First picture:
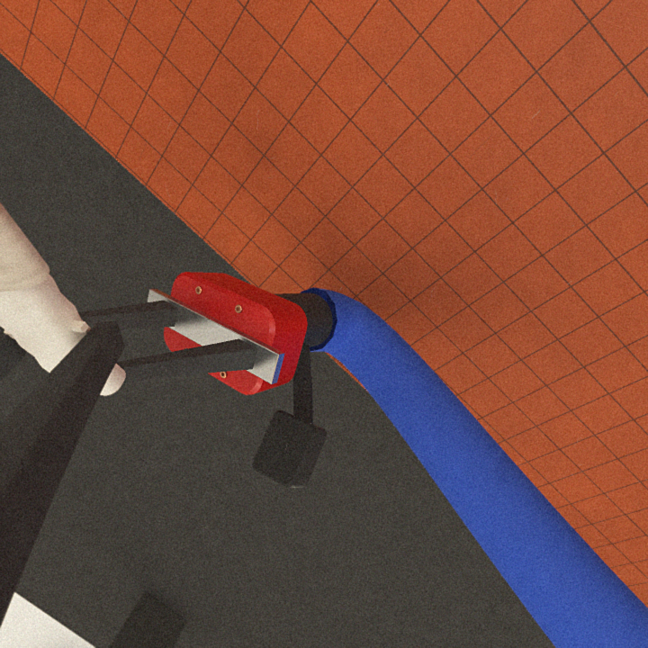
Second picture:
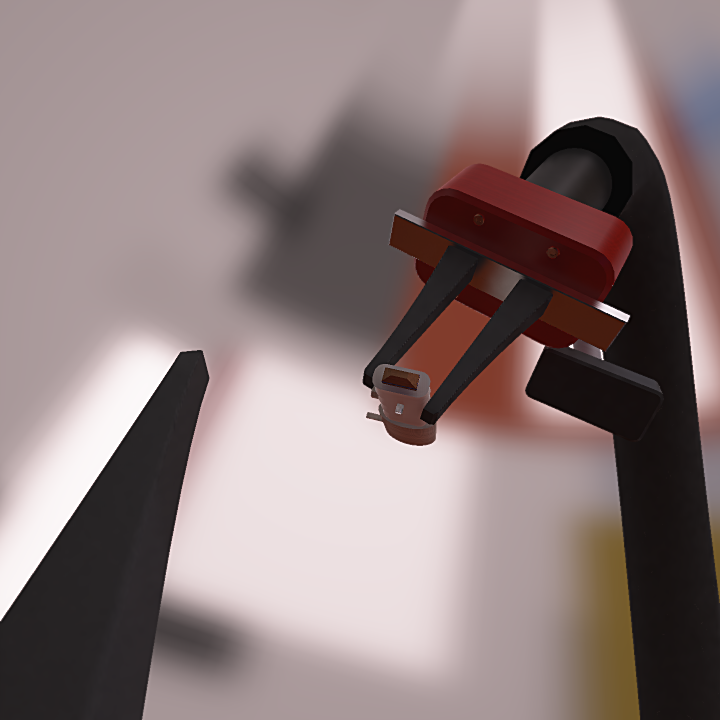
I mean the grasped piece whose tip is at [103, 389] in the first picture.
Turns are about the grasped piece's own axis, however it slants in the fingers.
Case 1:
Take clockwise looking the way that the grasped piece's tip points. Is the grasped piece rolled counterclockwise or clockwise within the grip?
Clockwise
